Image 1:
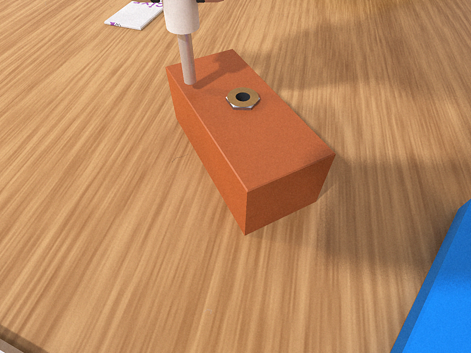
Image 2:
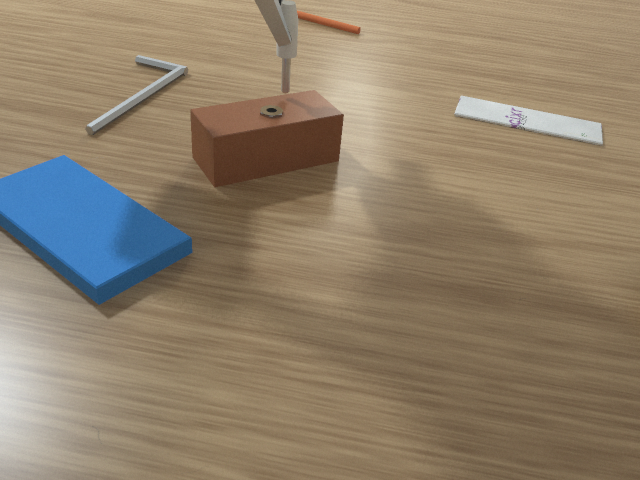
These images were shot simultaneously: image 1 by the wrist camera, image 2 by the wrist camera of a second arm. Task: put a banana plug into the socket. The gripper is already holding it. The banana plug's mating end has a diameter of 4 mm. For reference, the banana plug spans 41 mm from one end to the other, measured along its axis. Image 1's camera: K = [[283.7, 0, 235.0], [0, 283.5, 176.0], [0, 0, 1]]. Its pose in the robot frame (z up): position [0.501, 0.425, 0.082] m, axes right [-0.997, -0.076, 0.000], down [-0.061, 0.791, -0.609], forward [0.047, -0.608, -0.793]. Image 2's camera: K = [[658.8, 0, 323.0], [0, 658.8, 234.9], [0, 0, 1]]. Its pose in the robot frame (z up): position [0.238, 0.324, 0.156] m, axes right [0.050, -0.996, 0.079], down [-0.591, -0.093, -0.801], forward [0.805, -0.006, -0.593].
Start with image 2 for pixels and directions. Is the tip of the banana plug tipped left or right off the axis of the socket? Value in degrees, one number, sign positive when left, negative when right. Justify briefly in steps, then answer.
Tip at (285, 92)
30 mm back along its center line: (287, 28)
If it were straight, that would be at (288, 27)
The difference has a component of 0.8 px left
At about 2.3 px/mm, that's 0.8 / 2.3 = 0.3 mm
Its tail end leans asin(0.3 / 30) = 1° that way, so its tip points right
Answer: -1

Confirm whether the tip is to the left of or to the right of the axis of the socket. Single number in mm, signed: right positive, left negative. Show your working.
Tip at (285, 92), socket at (271, 110)
Gap along the axis ≈ 1.3 mm
Pushed straight in, it lands at (285, 94)
Its miss has a component of 13.0 px right
Scale that way ≈ 2.21 px/mm
Offset = 13.0 / 2.21 = 5.9 mm
Answer: 5.9

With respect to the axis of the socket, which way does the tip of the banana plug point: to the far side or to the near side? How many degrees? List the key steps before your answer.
Tip at (285, 92)
30 mm back along its center line: (287, 28)
If it were straight, that would be at (288, 27)
The difference has a component of 0.3 px to the near side
At about 0.79 px/mm, that's 0.3 / 0.79 = 0.4 mm
Its tail end leans asin(0.4 / 30) = 1° that way, so its tip points to the far side
Answer: Far side, 1 deg

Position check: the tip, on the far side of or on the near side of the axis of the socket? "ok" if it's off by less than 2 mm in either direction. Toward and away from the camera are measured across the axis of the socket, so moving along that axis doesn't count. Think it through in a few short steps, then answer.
Image 2: tip at (285, 92), socket at (271, 110)
Image 1: tip at (190, 82), socket at (242, 96)
Let g be the gap along the axis, d the offset away from image 2's camera, and s the offset to the right in image 2
s ≈ 5.9 mm
In image 2 it looks 8.6 mm out along the axis: 0.9 g + 0.44 d = 8.6
In image 1 it looks -17.2 mm across the axis (right is positive): -1.0 d - 0.04 s = -17.2
Solving: g = 1.3 mm, d = 17.0 mm
Answer: Far side
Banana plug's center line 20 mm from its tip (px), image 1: (182, 18)
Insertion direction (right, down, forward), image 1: [0.00, 0.61, 0.79]
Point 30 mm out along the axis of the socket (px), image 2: (273, 44)
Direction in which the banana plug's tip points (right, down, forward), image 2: [-0.07, 0.79, 0.60]
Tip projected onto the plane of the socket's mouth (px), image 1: (191, 86)

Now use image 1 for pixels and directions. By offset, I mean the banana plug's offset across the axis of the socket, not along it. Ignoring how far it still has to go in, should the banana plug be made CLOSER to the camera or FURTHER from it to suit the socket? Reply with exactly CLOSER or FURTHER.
CLOSER
